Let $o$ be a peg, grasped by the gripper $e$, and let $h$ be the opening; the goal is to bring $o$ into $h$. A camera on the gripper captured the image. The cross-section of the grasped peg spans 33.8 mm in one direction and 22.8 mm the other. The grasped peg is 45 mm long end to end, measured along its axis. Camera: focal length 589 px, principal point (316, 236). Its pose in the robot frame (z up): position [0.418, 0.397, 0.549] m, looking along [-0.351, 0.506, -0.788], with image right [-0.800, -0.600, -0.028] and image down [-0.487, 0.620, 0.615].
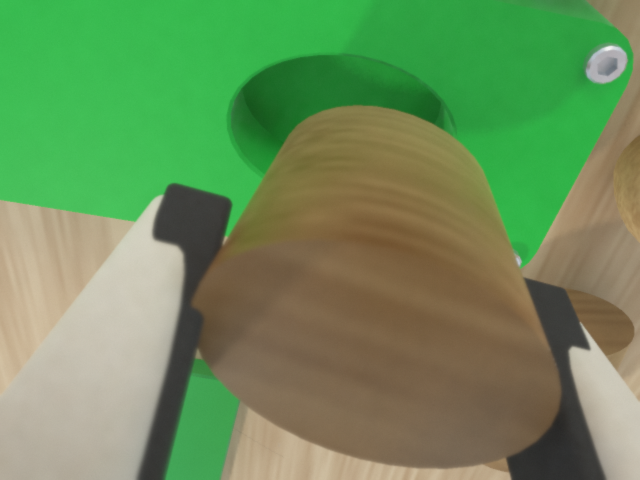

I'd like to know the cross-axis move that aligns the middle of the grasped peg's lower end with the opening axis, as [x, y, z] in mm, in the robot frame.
[6.7, 2.2, 0.0]
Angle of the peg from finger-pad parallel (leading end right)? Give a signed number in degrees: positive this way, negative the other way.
9.0
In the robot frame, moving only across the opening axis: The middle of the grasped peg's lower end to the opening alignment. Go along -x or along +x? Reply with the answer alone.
+x
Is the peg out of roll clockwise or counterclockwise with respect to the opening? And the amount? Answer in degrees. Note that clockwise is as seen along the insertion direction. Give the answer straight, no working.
Clockwise, 7.0°
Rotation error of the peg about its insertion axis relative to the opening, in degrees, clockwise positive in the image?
+7.0
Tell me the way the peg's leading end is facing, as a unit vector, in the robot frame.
[-0.20, 0.10, -0.97]
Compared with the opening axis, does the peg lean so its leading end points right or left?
Right
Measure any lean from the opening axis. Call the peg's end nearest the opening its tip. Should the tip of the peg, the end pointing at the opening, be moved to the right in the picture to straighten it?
No
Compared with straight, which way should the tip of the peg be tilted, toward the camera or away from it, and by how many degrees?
Toward the camera, 12.3°
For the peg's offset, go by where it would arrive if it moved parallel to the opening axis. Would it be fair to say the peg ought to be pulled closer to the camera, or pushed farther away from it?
pulled
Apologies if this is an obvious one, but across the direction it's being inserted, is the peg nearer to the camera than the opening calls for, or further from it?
further
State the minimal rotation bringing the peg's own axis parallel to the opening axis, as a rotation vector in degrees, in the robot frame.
[-6, -12, 0]
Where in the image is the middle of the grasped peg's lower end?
(385, 182)
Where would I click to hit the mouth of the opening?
(342, 136)
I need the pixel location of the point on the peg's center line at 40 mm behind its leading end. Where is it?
(375, 329)
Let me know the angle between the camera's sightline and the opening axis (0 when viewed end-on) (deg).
28.3°
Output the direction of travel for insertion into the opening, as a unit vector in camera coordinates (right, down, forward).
[0.03, -0.61, 0.79]
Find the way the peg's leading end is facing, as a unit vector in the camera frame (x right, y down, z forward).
[0.13, -0.44, 0.89]
